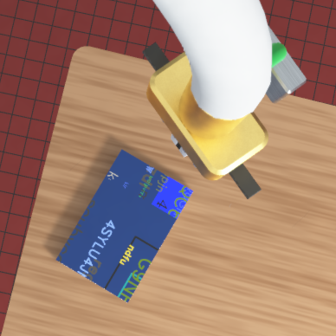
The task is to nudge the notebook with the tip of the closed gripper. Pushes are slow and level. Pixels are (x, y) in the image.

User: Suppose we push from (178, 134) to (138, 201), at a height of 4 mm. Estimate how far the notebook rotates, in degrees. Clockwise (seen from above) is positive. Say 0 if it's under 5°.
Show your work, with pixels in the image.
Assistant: In the image, it goes mostly down.
The center of mass is at (124, 225).
The push's line passes through the center of mass.
Pushing down, through the center of mass, slides it with almost no turn.
Answer: 0
